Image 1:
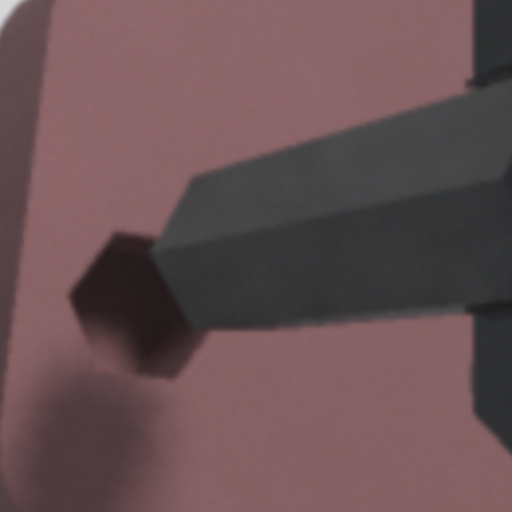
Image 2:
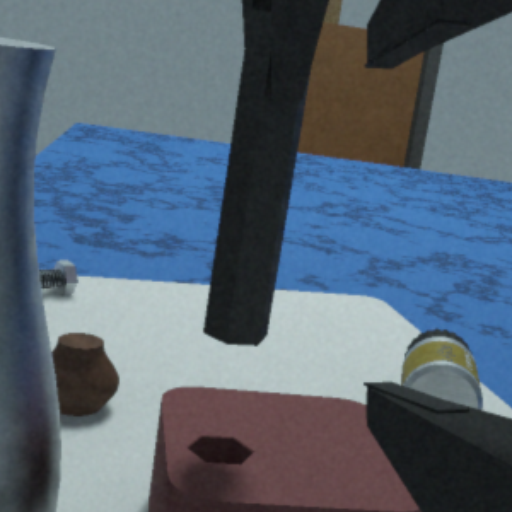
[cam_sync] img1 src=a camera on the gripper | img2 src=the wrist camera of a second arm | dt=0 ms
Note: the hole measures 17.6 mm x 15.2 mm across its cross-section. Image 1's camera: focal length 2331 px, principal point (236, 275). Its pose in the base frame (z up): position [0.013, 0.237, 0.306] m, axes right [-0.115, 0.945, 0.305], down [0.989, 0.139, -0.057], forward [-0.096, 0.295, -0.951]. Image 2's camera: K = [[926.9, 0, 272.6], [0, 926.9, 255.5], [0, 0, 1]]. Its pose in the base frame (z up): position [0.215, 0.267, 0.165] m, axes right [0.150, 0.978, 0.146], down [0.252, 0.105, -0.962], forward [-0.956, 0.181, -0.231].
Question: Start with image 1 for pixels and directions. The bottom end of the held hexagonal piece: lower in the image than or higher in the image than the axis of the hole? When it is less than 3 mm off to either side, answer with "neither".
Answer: higher
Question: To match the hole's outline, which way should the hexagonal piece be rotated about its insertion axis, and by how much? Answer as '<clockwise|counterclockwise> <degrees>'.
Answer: clockwise 7.6
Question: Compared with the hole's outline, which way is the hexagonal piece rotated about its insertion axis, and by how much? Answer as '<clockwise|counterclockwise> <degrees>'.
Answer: counterclockwise 7.6
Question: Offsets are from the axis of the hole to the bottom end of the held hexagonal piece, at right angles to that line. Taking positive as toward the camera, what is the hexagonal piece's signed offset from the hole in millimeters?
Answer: -1.3 mm
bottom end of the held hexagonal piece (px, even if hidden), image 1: (233, 253)
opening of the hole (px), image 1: (145, 306)
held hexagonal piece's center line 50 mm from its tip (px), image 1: (433, 215)
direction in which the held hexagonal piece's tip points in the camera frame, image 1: [-0.31, 0.05, 0.95]
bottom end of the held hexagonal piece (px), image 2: (235, 335)
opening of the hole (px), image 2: (220, 449)
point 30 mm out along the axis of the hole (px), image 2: (236, 341)
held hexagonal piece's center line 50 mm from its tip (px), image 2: (264, 144)
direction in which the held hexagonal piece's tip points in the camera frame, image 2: [-0.16, 0.96, 0.23]
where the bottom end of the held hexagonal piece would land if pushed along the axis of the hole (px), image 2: (219, 442)
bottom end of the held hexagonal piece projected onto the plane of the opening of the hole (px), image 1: (150, 271)
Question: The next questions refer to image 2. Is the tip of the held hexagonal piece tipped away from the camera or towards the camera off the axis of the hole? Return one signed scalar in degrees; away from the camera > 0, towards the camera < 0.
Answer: 0.3
